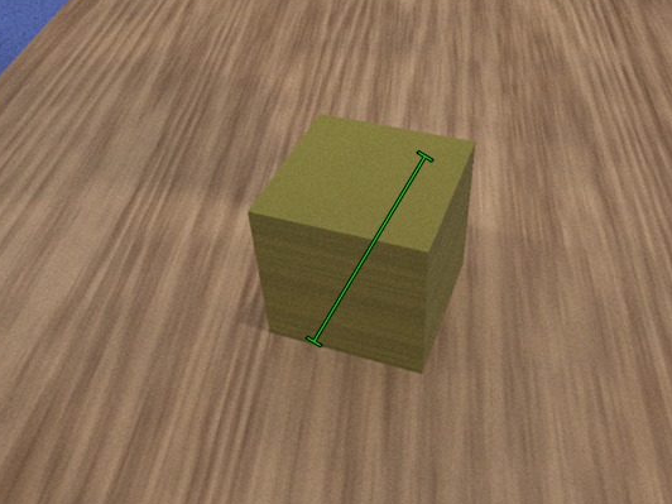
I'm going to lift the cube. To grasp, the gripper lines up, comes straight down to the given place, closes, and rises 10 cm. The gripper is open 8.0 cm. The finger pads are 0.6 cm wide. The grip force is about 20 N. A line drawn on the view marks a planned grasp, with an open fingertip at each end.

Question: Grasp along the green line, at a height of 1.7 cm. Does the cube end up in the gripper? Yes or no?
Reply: Yes
